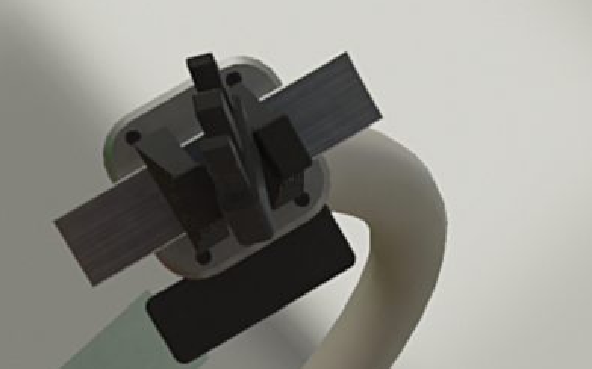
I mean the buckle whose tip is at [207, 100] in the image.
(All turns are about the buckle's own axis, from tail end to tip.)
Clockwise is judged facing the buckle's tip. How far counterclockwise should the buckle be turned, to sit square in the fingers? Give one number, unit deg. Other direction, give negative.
19
